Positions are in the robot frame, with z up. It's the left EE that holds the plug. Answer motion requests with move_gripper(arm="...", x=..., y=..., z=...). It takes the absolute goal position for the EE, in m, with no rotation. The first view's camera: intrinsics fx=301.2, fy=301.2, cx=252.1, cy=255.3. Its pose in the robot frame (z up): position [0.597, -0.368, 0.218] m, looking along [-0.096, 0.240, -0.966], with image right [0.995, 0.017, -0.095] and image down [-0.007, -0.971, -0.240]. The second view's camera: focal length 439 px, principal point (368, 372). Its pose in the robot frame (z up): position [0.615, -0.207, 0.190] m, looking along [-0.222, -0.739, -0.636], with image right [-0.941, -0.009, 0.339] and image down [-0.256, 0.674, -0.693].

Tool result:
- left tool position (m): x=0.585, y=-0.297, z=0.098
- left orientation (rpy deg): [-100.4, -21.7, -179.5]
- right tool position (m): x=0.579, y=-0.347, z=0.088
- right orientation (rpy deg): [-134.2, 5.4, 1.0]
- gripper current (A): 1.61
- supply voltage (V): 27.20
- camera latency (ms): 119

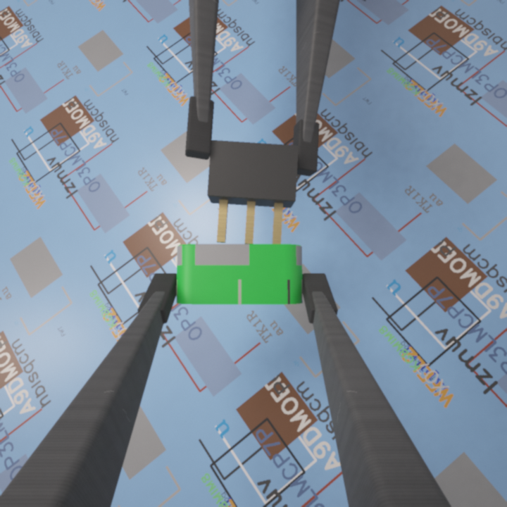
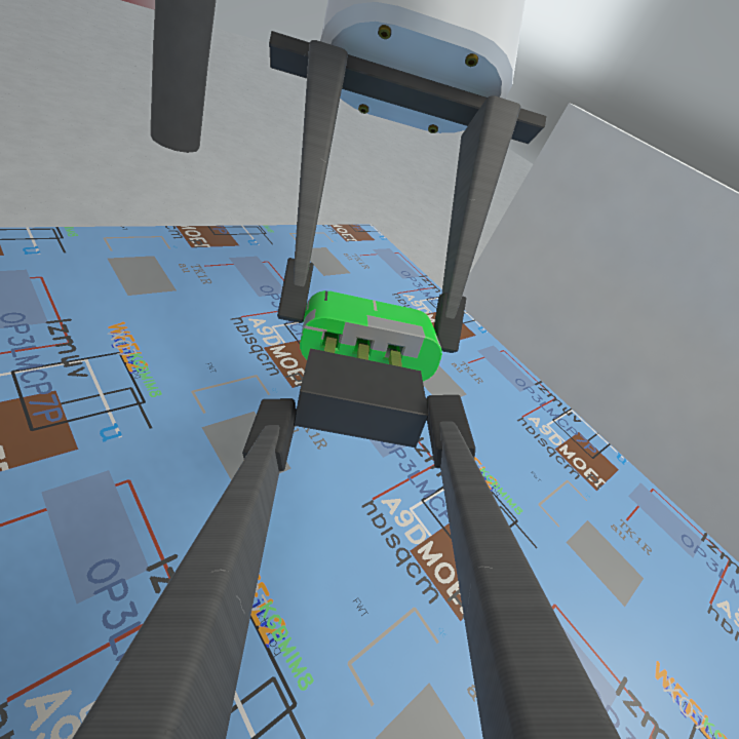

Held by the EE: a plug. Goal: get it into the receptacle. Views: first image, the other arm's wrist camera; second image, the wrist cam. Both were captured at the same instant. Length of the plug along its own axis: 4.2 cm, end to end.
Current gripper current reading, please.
1.61 A

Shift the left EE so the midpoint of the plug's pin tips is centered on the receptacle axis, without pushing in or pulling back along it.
move_gripper(arm="left", x=0.585, y=-0.297, z=0.098)

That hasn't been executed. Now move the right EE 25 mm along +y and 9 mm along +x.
move_gripper(arm="right", x=0.588, y=-0.322, z=0.088)
